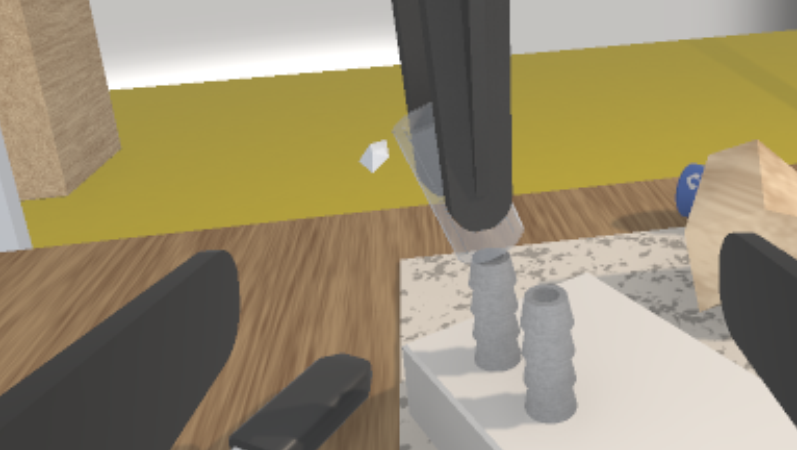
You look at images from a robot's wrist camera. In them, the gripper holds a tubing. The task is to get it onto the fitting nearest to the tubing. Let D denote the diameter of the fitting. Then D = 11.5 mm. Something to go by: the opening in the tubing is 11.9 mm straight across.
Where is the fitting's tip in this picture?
(490, 256)
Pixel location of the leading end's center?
(490, 241)
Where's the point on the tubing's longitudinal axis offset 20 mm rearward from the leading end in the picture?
(454, 169)
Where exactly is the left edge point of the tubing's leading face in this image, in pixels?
(457, 254)
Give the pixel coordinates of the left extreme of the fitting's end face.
(471, 257)
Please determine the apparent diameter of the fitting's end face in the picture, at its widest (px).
38 px
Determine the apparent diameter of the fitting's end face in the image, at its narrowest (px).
18 px
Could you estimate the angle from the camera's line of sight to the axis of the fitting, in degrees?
62 degrees
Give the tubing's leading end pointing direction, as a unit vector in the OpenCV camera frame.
[0.39, 0.86, 0.34]
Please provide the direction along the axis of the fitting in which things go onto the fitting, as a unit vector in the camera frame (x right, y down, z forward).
[0.06, 0.96, 0.28]
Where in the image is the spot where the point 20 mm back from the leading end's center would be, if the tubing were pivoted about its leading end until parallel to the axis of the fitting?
(484, 160)
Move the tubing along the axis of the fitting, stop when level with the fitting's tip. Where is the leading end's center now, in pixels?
(491, 256)
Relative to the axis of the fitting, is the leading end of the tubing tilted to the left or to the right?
right
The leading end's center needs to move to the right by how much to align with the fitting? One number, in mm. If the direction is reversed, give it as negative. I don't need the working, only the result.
0
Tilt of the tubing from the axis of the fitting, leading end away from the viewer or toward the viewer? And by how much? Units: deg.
away, 4 degrees
